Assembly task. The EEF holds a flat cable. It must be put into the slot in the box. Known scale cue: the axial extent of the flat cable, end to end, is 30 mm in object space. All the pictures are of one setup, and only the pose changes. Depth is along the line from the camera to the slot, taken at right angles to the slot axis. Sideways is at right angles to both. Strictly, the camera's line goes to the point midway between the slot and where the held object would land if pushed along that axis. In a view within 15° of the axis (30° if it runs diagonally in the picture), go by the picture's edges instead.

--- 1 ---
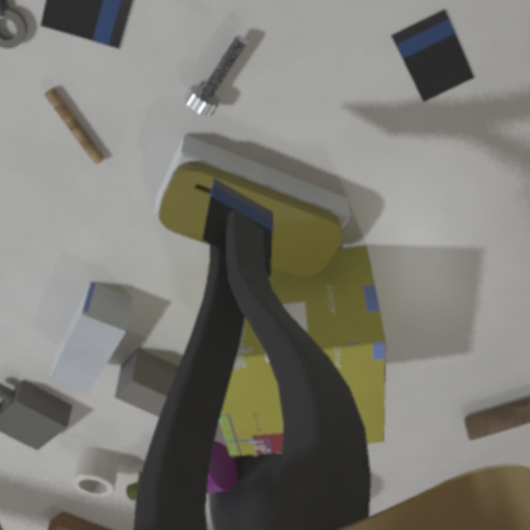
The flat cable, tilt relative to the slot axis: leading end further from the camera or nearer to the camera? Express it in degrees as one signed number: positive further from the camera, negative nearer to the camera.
1

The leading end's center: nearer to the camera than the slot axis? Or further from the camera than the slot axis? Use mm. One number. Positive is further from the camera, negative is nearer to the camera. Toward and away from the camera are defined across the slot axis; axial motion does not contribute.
-20.6

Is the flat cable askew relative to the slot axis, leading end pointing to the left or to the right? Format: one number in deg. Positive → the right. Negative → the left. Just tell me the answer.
3

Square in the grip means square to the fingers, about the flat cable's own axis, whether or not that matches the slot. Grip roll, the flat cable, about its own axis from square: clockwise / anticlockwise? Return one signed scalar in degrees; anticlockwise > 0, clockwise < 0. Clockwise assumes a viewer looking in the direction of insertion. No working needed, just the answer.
10
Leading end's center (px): (243, 196)
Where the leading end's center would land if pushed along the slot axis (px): (245, 149)
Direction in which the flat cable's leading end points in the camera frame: [0.08, -0.56, 0.83]

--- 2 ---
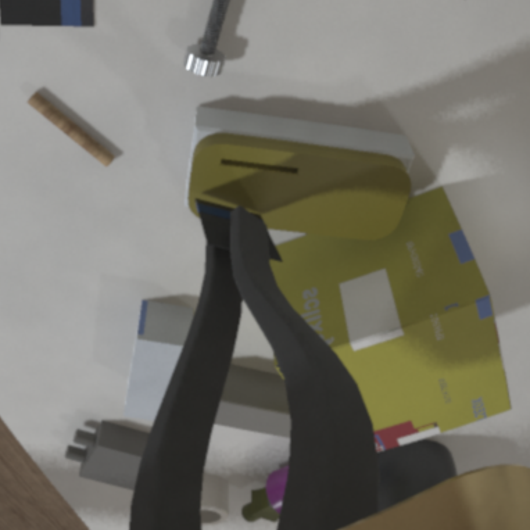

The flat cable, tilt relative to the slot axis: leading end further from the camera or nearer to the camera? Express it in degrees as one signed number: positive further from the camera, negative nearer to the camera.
13

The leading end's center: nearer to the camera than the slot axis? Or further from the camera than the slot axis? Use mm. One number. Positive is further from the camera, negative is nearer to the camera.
13.5

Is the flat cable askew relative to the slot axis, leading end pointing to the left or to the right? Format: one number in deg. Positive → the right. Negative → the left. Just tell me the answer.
-10

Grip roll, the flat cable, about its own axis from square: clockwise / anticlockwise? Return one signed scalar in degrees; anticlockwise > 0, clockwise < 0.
23
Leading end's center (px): (228, 207)
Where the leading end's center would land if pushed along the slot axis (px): (228, 204)
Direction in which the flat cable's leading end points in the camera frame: [-0.16, -0.39, 0.91]

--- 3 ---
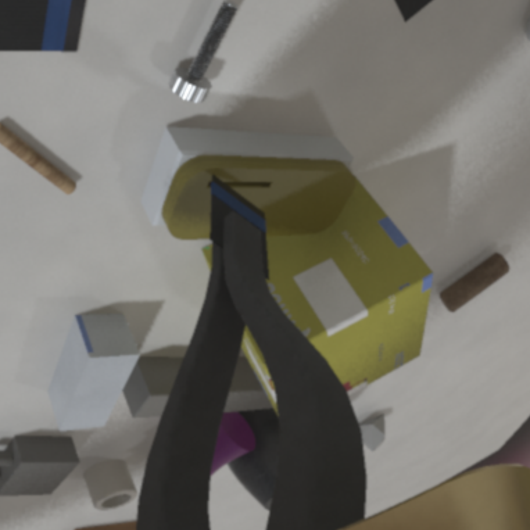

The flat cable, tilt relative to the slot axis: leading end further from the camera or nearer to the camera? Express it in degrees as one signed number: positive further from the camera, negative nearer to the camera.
18

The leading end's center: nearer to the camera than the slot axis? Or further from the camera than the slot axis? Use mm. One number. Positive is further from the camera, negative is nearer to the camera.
-1.7

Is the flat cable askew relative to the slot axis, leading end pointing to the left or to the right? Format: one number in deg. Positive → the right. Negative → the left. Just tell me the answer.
17

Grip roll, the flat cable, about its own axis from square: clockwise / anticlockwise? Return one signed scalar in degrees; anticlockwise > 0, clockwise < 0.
0
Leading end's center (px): (238, 194)
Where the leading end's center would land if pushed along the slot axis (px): (233, 185)
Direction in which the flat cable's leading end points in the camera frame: [0.00, -0.59, 0.81]

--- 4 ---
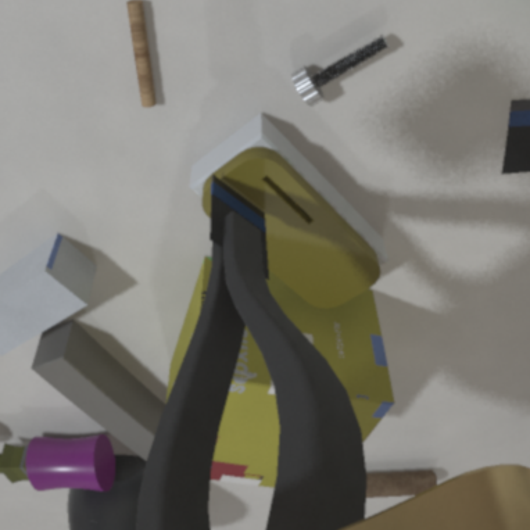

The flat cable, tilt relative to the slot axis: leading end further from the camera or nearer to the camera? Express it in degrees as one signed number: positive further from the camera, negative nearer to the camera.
0

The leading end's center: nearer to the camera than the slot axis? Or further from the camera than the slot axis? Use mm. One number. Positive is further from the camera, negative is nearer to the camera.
-3.8

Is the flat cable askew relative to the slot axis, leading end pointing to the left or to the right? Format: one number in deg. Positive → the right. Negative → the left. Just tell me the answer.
-1

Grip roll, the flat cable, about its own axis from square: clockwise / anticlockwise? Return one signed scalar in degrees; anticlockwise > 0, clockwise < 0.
0
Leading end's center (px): (238, 194)
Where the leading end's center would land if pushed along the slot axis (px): (238, 192)
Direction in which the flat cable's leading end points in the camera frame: [0.00, -0.59, 0.81]

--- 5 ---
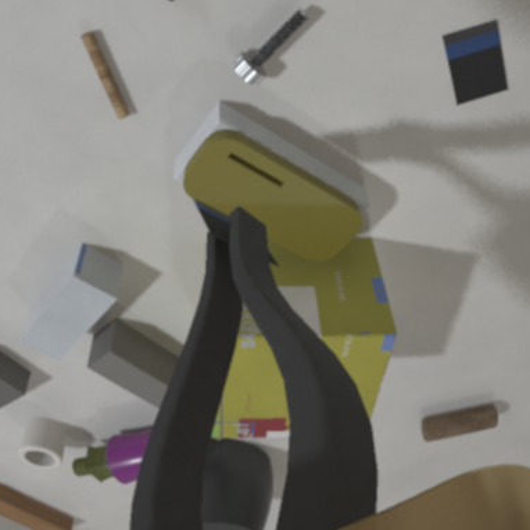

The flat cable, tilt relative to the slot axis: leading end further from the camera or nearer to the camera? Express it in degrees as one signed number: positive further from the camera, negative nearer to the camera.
18

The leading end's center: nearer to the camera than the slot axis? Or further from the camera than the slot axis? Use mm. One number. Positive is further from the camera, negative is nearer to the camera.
-3.7

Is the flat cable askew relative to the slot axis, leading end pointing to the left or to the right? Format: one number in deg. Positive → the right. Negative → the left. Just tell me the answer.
-12

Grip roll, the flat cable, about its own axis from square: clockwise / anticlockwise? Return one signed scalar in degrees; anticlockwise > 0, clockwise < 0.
11
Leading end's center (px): (223, 214)
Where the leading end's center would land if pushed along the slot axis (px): (224, 162)
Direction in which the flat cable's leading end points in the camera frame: [-0.20, -0.30, 0.93]

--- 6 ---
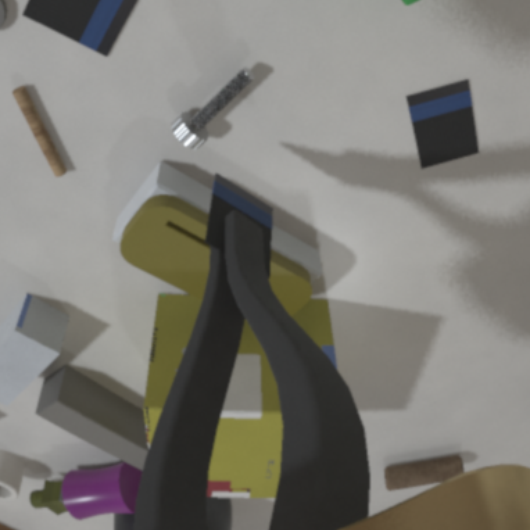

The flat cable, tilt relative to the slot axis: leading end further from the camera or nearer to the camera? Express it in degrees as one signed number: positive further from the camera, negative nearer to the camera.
-3

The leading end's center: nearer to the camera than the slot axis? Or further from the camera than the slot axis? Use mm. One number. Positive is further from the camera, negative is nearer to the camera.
-21.9

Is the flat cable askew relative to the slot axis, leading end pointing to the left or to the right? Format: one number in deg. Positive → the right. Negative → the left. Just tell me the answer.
4

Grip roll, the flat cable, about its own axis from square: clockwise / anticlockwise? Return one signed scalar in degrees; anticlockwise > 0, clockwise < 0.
6
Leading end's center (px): (244, 191)
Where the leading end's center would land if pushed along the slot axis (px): (244, 186)
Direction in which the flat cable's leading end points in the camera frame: [0.08, -0.63, 0.77]

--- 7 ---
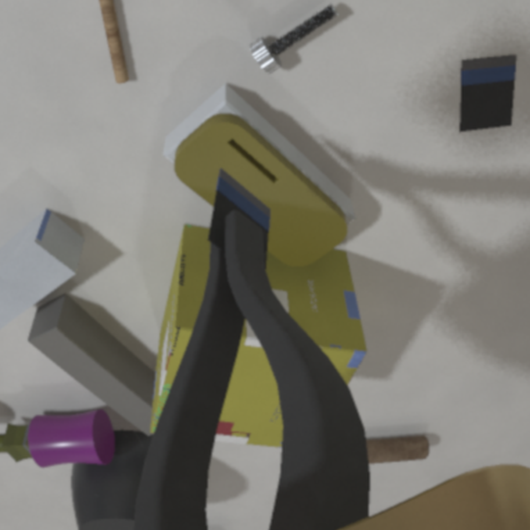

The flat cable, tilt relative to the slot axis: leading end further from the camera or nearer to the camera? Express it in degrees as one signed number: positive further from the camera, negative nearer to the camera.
-5

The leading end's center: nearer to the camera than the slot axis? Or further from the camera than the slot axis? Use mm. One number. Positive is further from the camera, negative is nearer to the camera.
-3.9

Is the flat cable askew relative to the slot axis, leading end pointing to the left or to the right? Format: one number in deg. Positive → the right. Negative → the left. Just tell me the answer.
6

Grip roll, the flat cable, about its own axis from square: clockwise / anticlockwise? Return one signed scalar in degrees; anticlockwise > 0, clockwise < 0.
-3
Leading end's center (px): (245, 189)
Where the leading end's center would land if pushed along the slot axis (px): (244, 152)
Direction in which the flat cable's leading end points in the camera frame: [0.10, -0.66, 0.75]

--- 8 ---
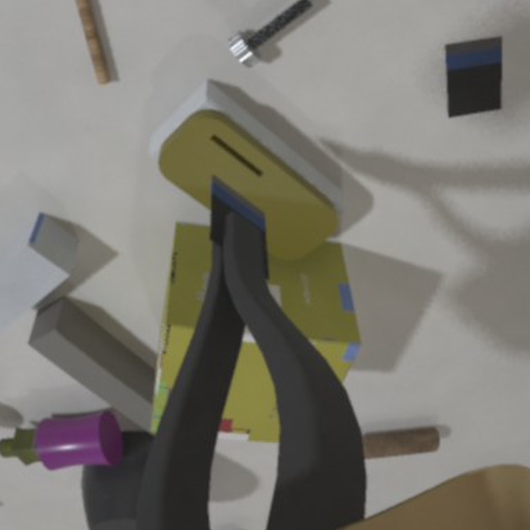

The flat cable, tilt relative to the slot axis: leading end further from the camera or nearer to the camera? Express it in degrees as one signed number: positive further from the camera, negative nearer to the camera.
0

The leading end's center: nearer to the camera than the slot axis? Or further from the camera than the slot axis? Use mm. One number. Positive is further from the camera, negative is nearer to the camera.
0.0

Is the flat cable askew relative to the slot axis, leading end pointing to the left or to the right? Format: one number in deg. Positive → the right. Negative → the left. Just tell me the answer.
0

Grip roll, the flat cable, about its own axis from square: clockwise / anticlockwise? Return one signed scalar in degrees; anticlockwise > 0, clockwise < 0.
0
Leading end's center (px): (238, 194)
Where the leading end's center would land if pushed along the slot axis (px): (237, 156)
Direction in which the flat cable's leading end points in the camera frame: [0.00, -0.59, 0.81]
